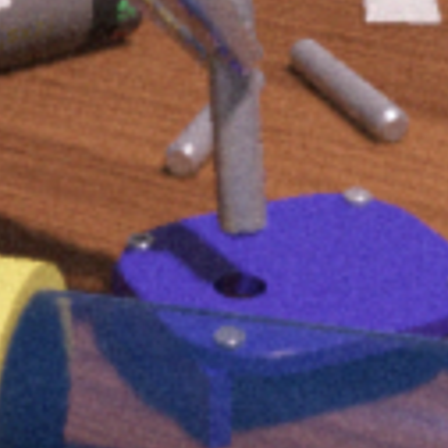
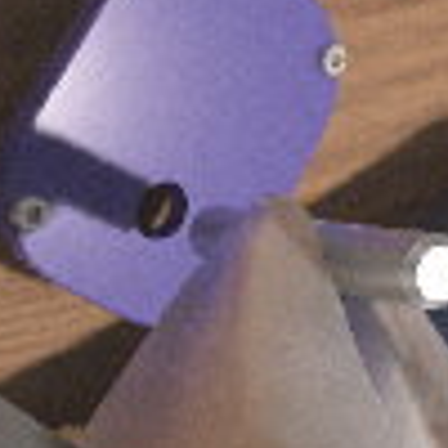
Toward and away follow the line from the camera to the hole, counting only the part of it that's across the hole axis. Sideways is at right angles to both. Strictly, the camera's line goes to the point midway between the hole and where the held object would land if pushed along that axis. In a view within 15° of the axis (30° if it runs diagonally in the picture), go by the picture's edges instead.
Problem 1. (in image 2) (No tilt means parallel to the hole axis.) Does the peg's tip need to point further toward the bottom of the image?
No
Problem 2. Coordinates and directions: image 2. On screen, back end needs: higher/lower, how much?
Lower, 4°
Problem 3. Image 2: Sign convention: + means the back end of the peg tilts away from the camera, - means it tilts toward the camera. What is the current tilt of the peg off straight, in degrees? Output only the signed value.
-17
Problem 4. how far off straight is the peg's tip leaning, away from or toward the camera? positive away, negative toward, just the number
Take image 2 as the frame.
+17°
